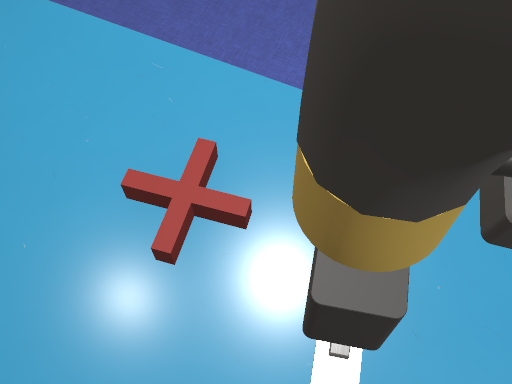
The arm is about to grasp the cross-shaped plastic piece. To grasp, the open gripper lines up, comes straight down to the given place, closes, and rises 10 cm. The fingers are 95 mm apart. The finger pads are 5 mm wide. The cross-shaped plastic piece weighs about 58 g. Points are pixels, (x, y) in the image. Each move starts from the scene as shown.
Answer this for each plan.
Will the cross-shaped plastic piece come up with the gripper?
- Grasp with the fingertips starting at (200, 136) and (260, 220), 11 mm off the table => No.
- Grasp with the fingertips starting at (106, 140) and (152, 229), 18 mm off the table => No.
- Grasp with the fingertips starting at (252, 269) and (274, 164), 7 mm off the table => No.
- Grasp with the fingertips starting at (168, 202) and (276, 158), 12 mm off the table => No.
